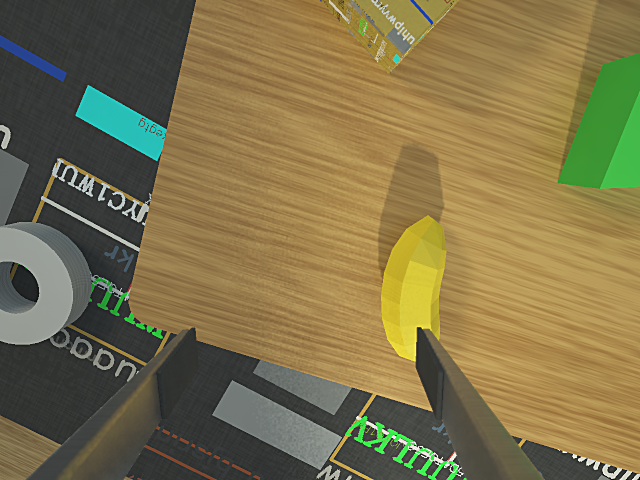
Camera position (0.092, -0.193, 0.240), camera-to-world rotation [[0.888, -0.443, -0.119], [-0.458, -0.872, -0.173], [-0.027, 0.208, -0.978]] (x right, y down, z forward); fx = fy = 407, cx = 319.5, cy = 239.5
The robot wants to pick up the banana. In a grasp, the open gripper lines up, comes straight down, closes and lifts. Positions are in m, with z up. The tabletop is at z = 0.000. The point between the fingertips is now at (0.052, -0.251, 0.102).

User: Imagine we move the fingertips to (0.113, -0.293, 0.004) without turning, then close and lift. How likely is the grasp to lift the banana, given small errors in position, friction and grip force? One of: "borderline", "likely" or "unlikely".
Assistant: likely
